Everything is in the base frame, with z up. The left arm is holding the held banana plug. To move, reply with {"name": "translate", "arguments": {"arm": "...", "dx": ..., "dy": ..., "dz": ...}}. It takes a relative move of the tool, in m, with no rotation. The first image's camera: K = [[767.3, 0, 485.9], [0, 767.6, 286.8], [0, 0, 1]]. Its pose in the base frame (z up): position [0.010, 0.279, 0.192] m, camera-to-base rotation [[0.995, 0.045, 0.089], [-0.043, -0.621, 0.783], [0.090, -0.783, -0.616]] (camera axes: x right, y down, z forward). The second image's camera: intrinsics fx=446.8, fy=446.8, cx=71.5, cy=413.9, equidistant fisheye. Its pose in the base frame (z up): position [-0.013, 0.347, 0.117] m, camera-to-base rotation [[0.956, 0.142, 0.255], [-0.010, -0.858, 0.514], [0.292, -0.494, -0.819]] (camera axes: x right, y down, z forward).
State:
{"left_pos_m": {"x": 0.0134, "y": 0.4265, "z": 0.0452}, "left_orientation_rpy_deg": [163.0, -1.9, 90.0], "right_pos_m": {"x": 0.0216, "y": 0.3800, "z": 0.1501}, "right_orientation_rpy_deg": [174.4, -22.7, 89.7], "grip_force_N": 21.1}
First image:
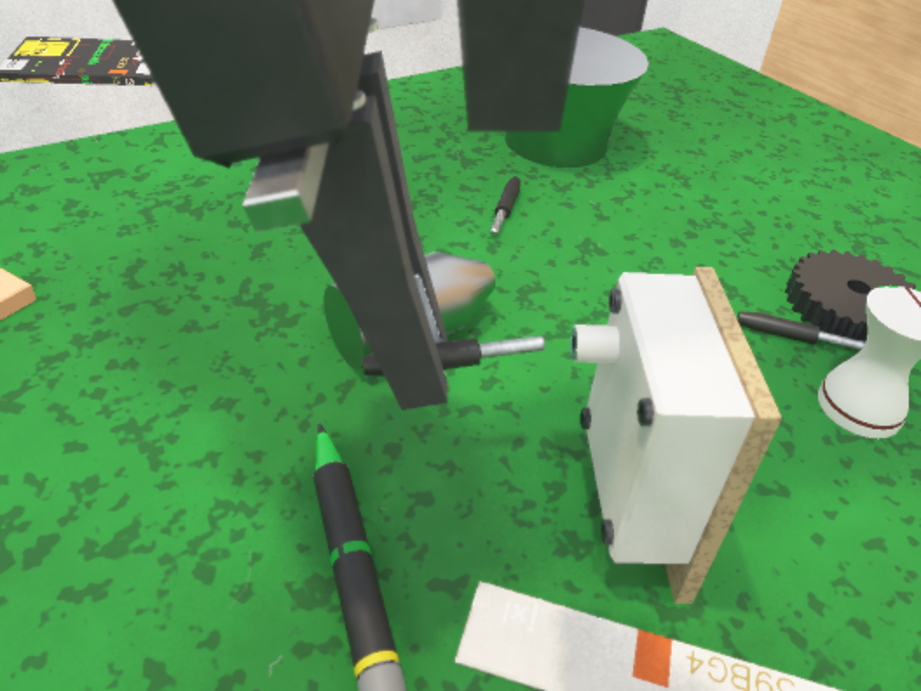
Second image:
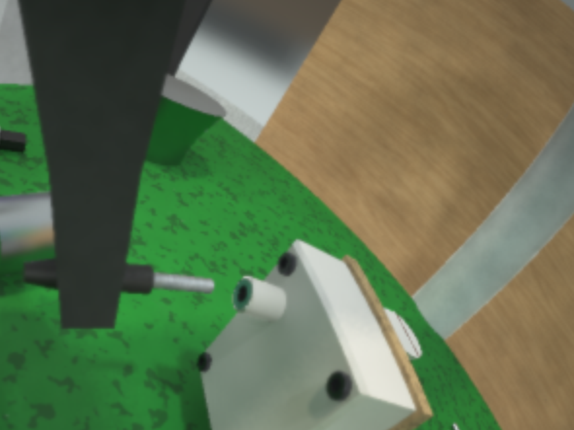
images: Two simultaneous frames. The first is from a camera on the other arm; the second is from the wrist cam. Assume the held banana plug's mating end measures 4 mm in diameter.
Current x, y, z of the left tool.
{"x": 0.0134, "y": 0.4265, "z": 0.0452}
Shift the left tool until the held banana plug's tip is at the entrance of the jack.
{"name": "translate", "arguments": {"arm": "left", "dx": 0.0074, "dy": -0.0027, "dz": 0.0027}}
